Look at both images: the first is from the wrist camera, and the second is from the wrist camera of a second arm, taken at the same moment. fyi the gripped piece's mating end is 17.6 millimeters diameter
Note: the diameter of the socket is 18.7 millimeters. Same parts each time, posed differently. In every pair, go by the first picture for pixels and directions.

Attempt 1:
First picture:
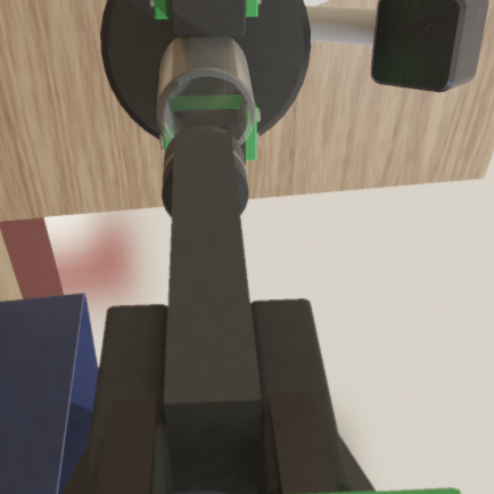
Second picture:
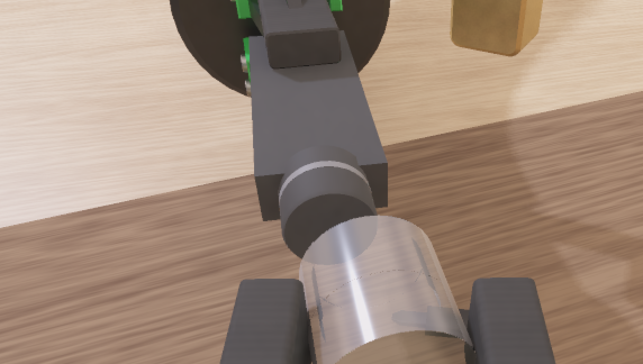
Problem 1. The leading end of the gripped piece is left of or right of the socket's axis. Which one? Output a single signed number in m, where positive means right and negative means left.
-0.0009
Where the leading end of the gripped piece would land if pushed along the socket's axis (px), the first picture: [203, 134]

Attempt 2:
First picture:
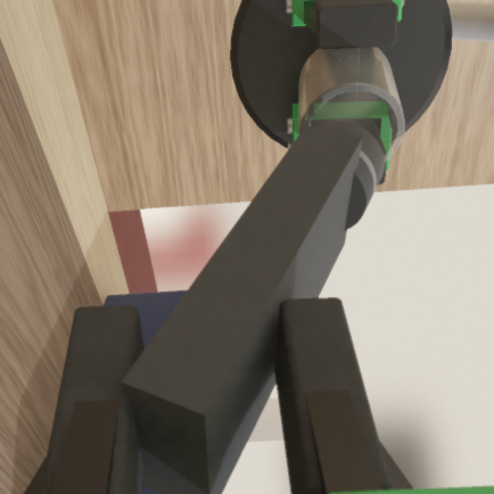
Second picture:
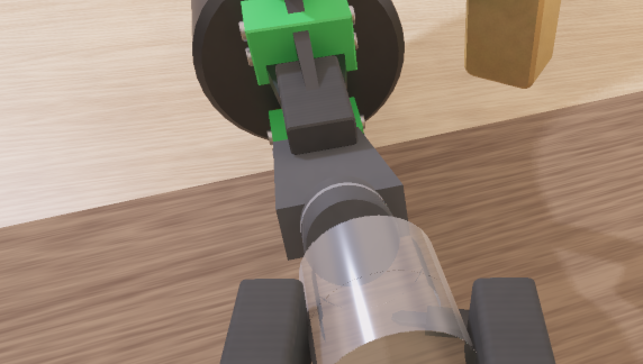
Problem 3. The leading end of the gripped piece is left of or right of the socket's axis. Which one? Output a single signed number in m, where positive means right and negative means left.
-0.0022
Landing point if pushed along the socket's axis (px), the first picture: [341, 137]

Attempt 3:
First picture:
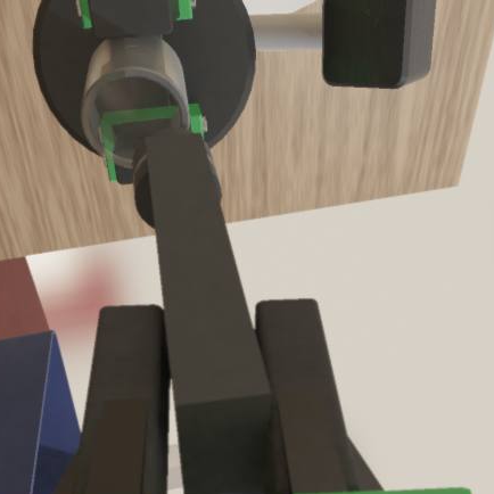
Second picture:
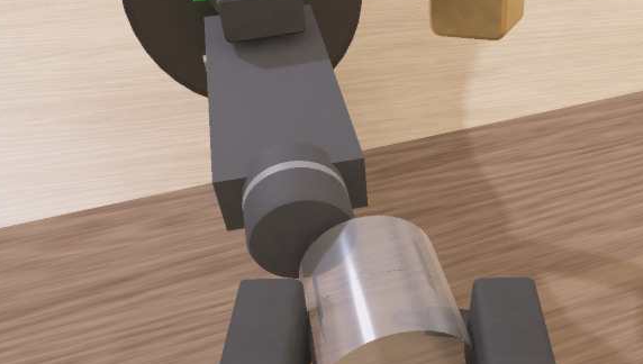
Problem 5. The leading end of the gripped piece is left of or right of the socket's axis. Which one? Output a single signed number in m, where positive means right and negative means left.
0.0074
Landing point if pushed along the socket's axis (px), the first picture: [172, 159]

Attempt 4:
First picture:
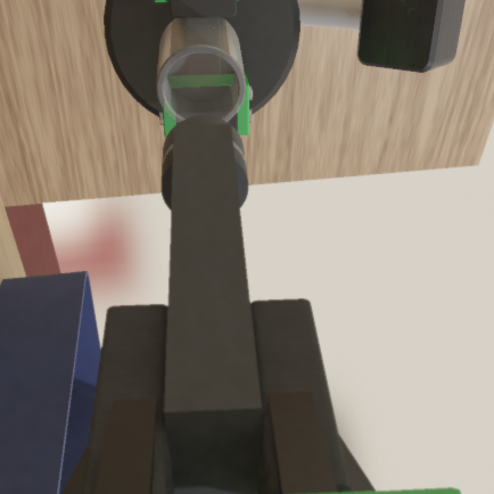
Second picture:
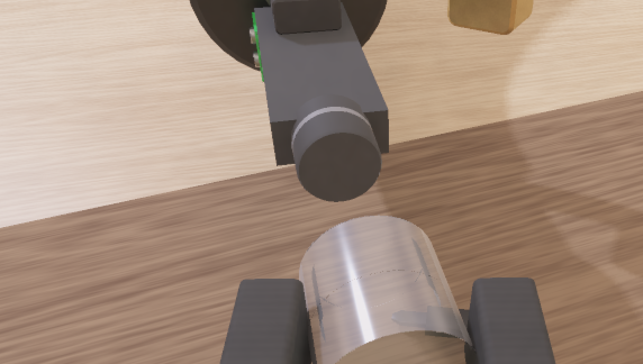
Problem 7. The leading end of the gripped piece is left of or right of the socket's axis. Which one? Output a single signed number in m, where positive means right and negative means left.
0.0000
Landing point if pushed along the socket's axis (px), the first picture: [201, 89]

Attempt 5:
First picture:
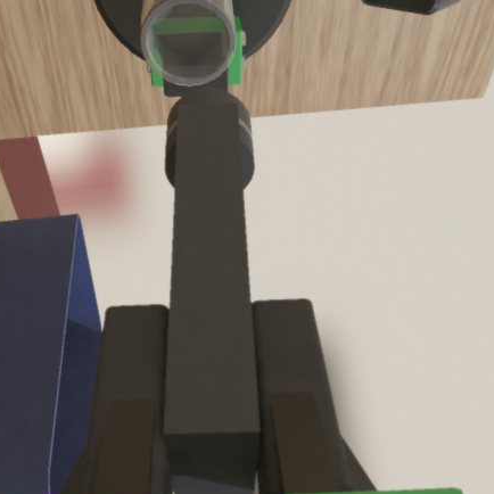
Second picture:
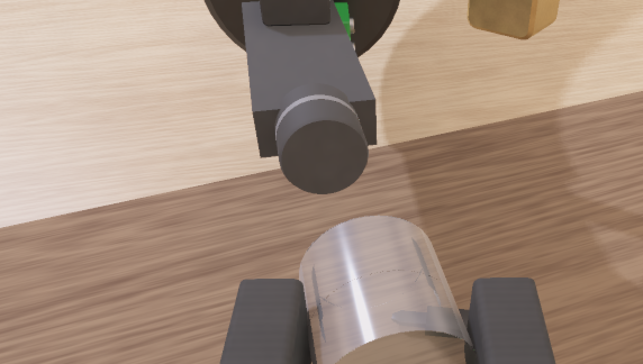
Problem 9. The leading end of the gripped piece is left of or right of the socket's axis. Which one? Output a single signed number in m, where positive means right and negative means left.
0.0041
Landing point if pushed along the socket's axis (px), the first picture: [205, 55]
